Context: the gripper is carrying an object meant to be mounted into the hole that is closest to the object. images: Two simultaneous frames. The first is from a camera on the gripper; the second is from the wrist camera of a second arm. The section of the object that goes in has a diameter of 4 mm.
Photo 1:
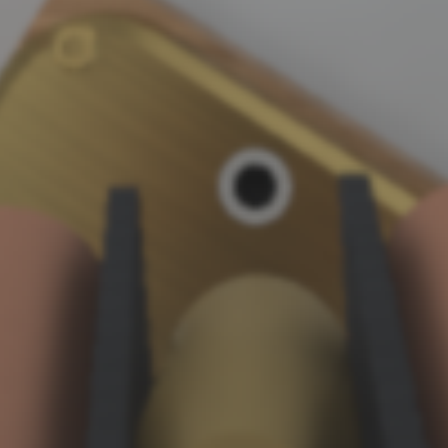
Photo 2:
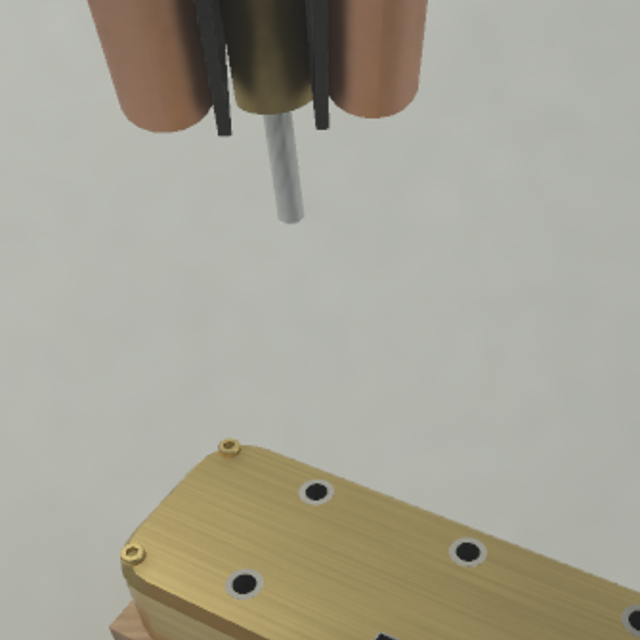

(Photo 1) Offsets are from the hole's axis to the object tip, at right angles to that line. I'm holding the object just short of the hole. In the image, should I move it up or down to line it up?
up
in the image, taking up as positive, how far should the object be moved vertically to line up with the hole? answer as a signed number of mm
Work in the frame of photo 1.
+1 mm
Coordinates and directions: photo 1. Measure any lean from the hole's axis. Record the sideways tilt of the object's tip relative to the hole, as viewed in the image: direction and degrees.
Right, 2°
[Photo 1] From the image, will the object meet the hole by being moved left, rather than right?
Yes
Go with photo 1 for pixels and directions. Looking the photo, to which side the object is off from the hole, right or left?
Right
